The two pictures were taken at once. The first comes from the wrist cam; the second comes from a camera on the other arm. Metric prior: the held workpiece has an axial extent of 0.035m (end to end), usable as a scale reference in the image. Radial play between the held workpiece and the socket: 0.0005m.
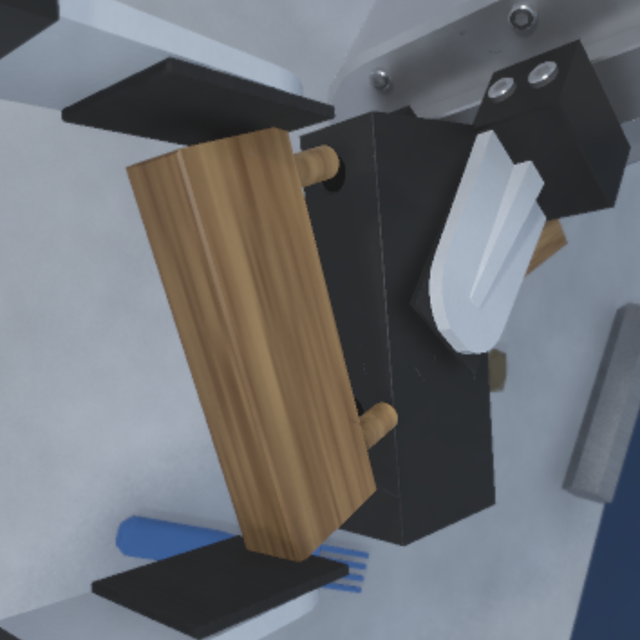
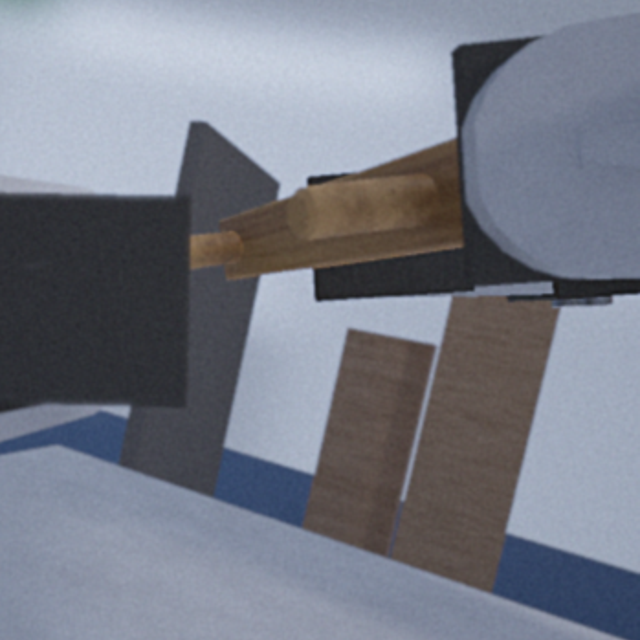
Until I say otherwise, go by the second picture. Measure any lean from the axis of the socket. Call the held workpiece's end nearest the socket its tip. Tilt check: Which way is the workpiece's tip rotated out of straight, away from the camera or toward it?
The tip is rotated 15° toward the camera.
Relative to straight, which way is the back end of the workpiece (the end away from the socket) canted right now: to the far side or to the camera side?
Far side
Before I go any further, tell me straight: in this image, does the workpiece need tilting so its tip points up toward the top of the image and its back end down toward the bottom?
Yes
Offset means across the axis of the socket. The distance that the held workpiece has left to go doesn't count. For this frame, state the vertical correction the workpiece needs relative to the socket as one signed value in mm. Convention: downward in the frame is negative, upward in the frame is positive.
-10 mm
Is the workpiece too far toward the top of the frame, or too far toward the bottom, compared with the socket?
Too far toward the top
